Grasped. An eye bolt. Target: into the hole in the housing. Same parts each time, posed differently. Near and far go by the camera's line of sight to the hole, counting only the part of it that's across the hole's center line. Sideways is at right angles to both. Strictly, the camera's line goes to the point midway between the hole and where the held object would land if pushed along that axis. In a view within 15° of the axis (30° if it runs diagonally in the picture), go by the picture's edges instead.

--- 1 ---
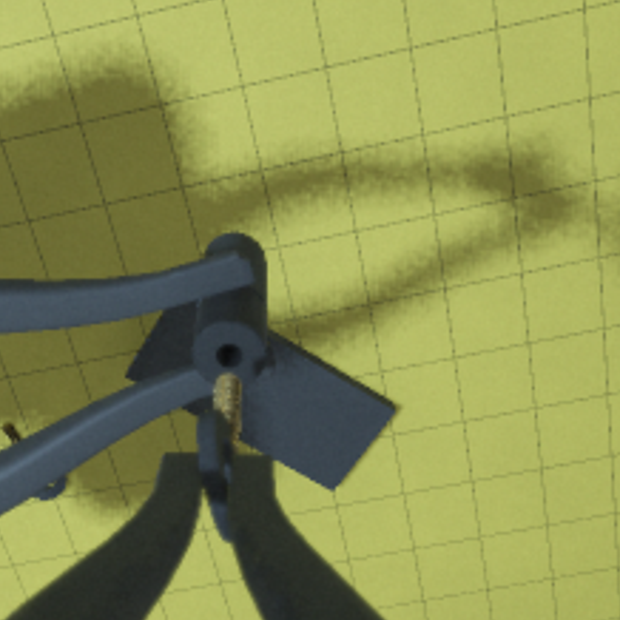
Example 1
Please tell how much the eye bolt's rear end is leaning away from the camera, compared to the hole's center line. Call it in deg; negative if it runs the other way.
0
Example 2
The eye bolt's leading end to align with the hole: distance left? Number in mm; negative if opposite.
0.0

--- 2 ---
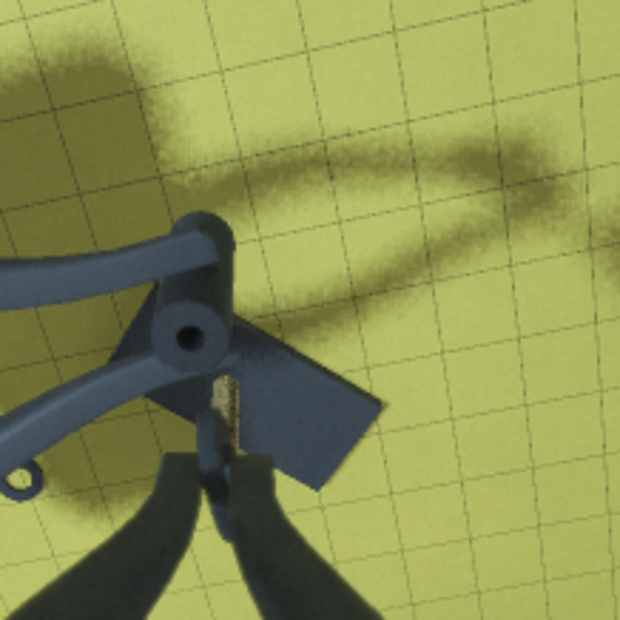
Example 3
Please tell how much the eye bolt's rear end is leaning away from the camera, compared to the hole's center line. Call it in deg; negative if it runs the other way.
-1
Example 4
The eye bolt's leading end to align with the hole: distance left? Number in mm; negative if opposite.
+7.1

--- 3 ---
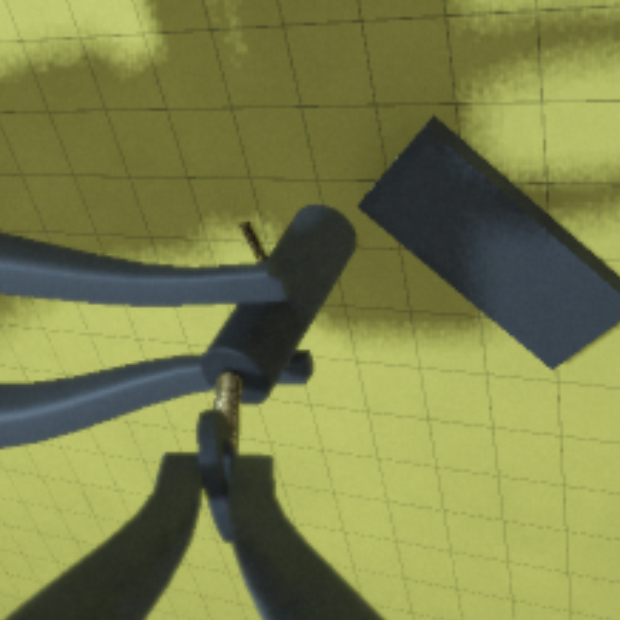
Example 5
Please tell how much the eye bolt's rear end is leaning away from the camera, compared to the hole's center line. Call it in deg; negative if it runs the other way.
-27
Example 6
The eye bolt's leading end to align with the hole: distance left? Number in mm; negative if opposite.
-0.4

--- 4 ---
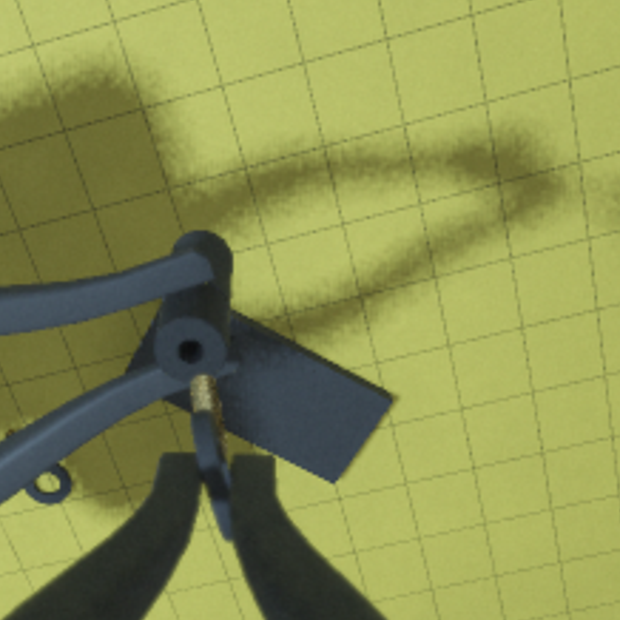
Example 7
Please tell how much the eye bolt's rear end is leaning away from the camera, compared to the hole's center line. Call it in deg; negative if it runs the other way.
-1
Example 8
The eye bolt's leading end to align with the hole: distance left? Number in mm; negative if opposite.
+3.1

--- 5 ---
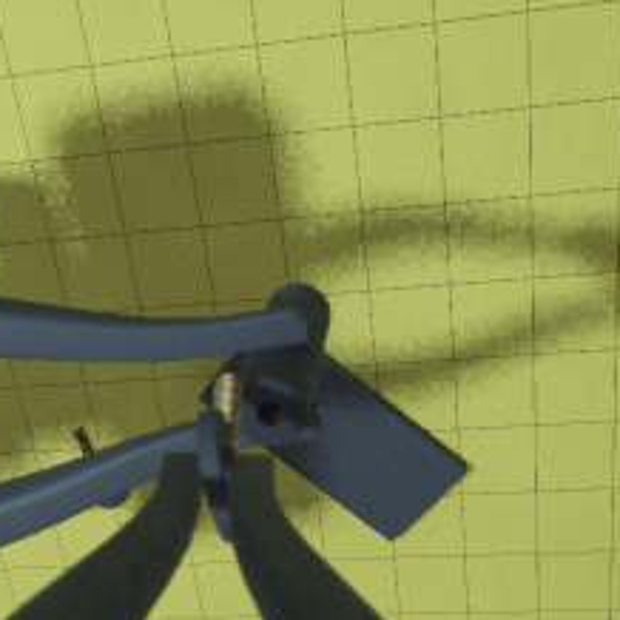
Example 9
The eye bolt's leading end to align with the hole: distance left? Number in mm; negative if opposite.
-9.0

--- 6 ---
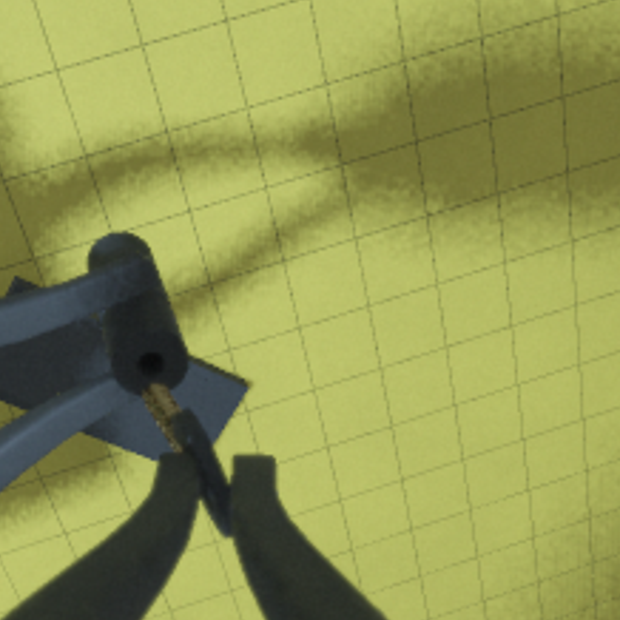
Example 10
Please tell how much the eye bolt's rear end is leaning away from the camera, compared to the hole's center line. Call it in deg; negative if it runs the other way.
-3
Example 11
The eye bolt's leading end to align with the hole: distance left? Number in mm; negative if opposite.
-0.9

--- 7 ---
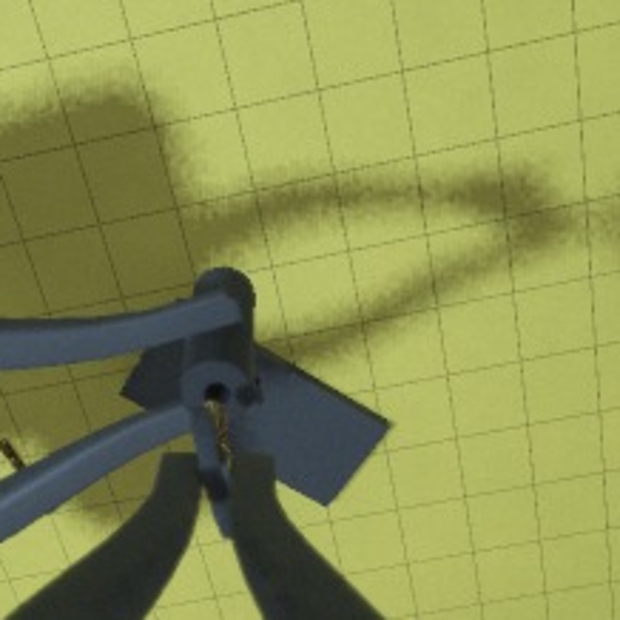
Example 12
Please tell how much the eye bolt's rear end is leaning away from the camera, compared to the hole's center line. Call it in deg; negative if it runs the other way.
-13
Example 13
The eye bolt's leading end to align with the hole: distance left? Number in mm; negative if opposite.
-0.5

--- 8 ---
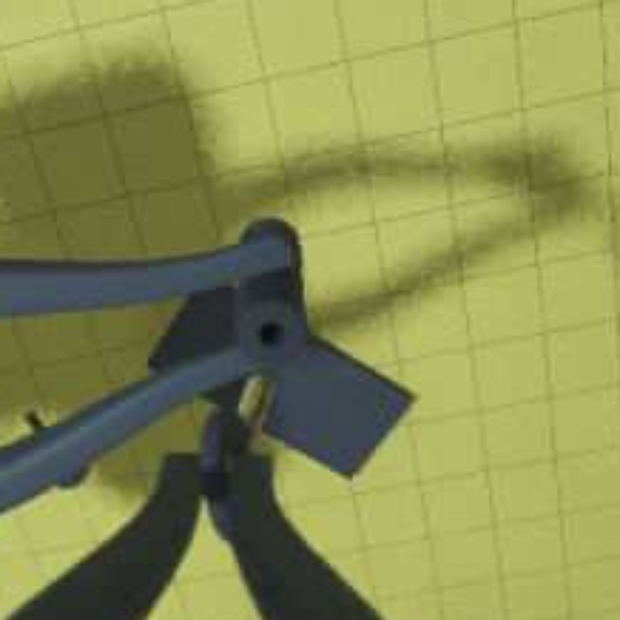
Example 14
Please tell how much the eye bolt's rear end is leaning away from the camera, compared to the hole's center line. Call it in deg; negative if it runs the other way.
-1
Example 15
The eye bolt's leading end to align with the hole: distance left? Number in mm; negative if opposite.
-2.2
